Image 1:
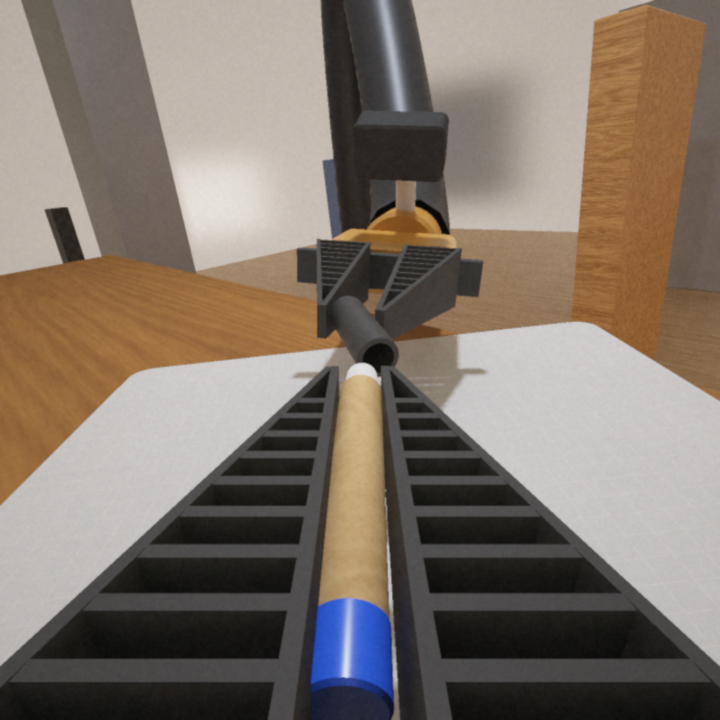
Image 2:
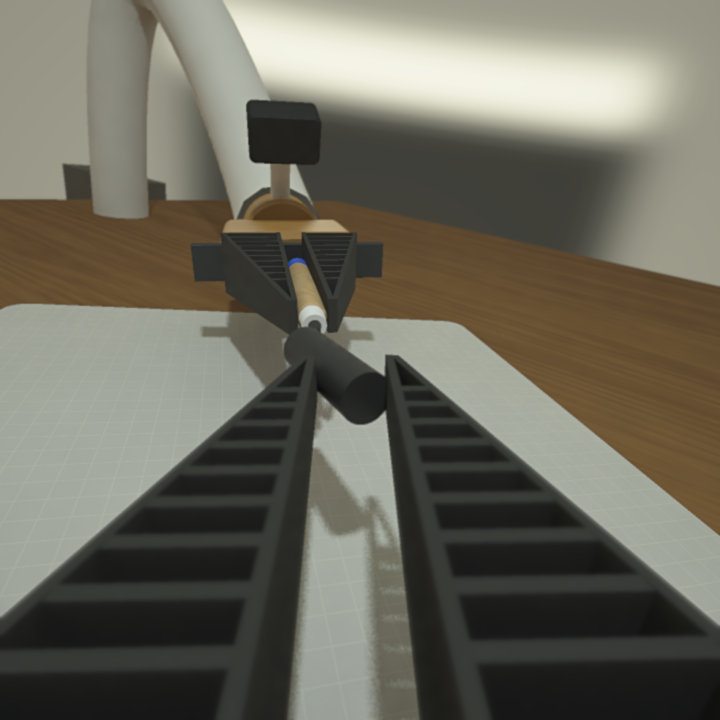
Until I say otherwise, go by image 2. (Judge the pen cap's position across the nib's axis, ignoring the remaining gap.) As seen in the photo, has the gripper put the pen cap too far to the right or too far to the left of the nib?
It has put it too far to the left.
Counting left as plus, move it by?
-5 mm
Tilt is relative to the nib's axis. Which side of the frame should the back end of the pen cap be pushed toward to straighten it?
Left
